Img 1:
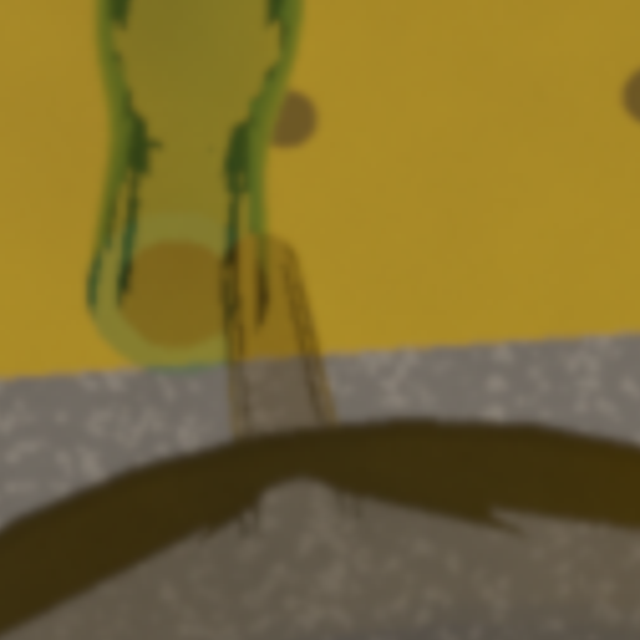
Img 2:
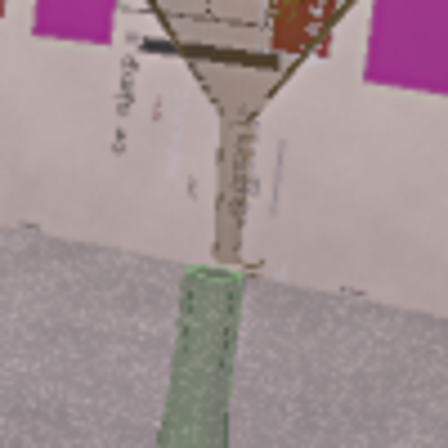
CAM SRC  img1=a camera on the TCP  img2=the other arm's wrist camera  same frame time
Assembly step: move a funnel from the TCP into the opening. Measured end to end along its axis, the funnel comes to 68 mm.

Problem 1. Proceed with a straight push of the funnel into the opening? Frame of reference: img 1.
No. Swing the funnel's rear end 4° left, pivoting on its tip. Move the funnel 5 mm left and 4 mm away from the camera. Then guide it straight in.
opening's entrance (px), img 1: (177, 294)
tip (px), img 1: (259, 268)
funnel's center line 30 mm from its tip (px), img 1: (304, 546)
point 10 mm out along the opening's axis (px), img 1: (171, 369)
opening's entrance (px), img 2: (214, 272)
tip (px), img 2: (226, 260)
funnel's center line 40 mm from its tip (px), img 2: (241, 50)
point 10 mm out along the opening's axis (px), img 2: (220, 222)
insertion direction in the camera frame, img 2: [-0.11, 0.95, 0.28]
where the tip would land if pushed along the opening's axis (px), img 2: (223, 281)
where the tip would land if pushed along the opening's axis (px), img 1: (259, 239)
